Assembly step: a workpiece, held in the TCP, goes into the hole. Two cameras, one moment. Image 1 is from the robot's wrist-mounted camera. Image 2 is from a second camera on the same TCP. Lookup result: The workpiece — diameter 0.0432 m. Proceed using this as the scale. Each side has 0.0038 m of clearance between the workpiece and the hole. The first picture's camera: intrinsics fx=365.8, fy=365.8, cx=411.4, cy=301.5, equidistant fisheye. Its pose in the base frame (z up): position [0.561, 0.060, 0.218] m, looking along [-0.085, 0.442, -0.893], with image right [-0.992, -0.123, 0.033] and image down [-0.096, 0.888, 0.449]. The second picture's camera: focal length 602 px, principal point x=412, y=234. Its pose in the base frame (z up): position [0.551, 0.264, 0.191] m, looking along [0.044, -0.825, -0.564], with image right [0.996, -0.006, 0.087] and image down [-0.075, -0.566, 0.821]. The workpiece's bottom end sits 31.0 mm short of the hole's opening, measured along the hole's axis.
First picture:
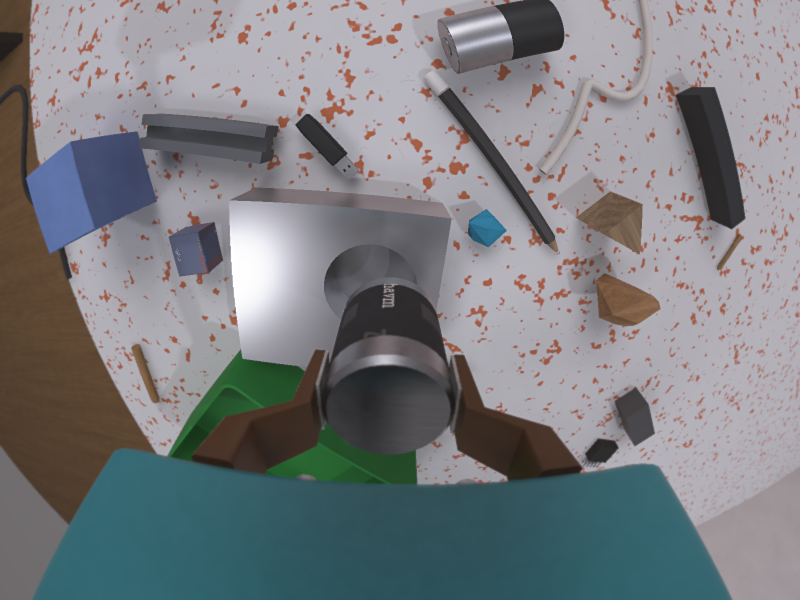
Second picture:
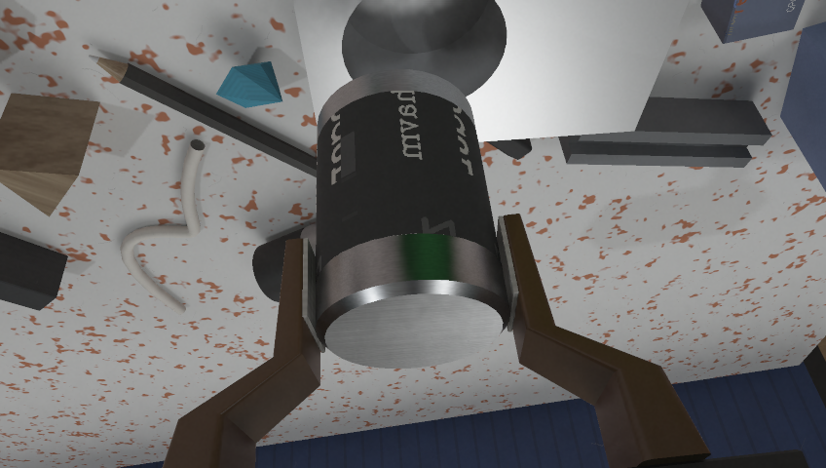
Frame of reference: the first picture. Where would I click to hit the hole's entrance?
x=370, y=289

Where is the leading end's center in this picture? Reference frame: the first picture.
x=390, y=319

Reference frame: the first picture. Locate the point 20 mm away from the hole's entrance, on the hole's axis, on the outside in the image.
x=367, y=306

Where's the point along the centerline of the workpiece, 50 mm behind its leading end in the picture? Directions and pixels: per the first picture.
x=388, y=388

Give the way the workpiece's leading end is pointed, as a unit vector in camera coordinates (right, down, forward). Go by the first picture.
[-0.04, -0.43, 0.90]

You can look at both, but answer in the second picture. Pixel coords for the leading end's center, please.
x=395, y=124

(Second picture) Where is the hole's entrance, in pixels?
x=424, y=48

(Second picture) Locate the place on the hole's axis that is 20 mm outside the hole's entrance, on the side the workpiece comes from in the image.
x=431, y=93

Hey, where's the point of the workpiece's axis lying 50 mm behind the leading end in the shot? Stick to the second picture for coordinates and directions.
x=409, y=282

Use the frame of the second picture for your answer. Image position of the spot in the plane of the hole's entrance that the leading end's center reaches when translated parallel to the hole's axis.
x=388, y=52

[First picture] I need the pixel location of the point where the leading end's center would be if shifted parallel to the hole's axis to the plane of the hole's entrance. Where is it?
x=391, y=290

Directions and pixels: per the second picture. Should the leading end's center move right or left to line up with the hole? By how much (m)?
Right, 0.011 m

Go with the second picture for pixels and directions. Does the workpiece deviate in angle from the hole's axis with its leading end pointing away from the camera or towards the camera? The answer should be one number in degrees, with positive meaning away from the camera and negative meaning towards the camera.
-1
